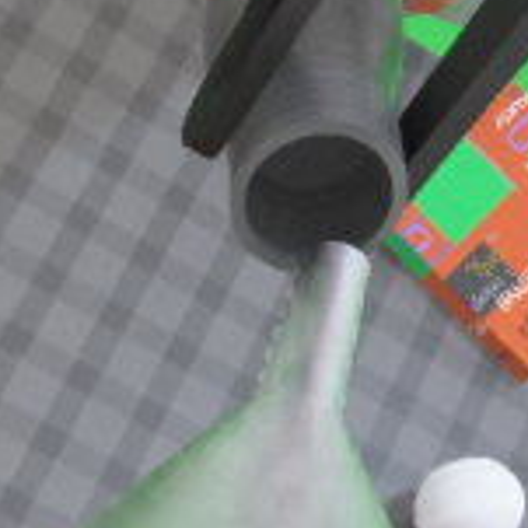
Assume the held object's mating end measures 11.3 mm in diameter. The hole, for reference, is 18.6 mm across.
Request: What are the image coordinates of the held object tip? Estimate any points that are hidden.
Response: x=334, y=264
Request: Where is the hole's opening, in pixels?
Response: x=318, y=201
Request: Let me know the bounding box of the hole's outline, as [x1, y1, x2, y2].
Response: [243, 134, 393, 262]
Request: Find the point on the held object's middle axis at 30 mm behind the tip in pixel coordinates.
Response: x=281, y=467
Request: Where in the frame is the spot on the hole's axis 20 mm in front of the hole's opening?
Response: x=328, y=311
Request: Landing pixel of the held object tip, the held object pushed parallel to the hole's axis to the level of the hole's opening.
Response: x=333, y=255
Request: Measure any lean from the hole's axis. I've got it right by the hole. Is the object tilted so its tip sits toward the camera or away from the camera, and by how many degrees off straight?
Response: Tip toward the camera, 12°
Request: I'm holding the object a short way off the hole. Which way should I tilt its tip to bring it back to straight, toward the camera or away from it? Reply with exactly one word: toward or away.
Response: away
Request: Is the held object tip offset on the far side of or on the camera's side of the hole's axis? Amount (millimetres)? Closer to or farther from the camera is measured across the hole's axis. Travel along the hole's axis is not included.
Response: far side, 8.4 mm
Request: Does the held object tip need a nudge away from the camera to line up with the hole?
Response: no
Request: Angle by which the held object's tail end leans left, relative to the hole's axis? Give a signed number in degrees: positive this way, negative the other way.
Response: 17
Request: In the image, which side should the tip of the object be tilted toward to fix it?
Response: Left
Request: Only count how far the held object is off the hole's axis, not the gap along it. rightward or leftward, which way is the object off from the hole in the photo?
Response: rightward
